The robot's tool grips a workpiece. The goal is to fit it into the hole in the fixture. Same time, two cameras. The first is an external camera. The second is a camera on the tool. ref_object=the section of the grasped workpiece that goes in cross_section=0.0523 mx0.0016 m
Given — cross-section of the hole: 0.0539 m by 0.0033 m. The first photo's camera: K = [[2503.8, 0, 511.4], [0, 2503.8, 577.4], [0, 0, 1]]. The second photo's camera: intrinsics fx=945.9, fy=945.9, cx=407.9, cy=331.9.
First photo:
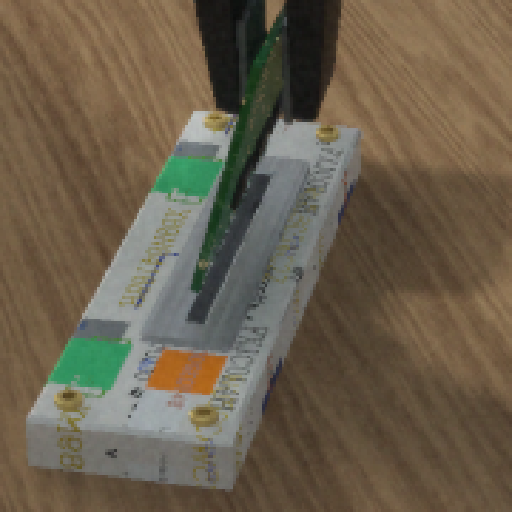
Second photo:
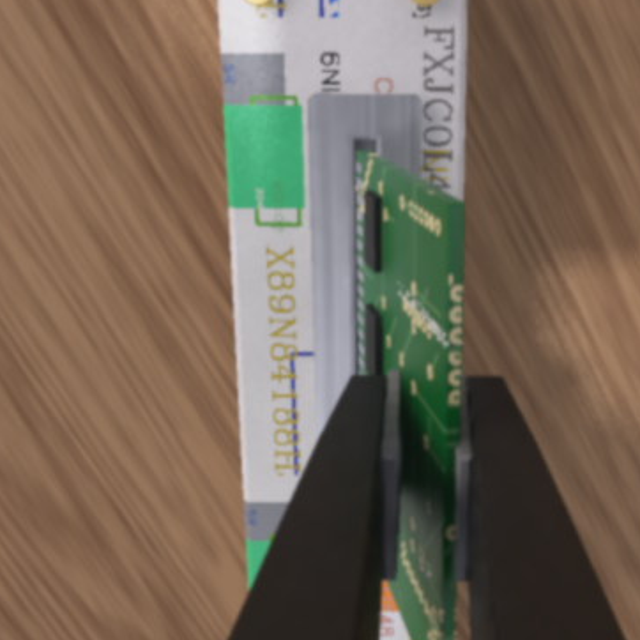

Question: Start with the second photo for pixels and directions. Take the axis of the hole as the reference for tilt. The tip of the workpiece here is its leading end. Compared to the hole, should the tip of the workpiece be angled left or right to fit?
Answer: Right.
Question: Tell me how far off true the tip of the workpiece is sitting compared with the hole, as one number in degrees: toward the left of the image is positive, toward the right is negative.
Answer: 15°
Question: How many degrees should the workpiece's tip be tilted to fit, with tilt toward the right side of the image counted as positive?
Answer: 15°
